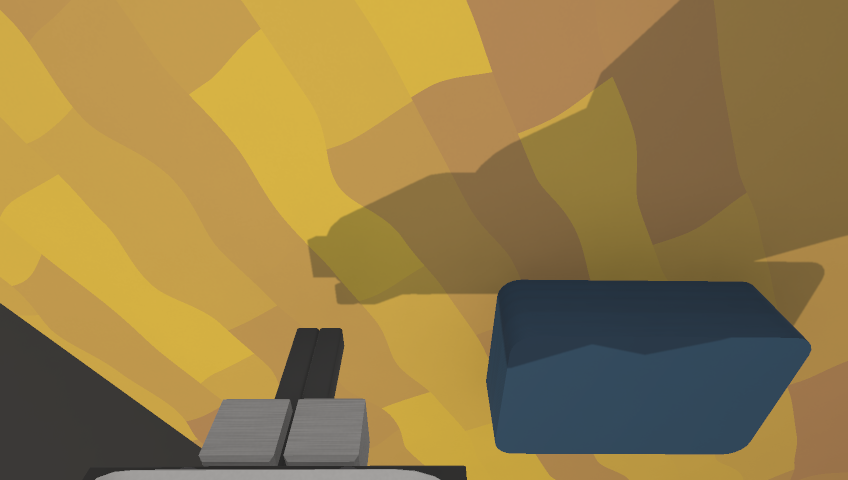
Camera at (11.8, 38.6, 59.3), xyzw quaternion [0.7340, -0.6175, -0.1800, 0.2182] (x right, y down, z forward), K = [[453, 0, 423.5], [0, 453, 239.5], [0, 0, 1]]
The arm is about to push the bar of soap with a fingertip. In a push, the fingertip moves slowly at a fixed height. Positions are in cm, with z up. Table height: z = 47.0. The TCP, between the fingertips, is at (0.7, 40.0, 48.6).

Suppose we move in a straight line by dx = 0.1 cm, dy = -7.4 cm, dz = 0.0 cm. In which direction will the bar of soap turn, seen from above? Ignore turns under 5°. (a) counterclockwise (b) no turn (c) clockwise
b

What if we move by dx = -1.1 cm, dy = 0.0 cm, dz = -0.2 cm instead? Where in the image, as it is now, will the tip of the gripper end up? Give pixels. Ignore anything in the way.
(321, 355)
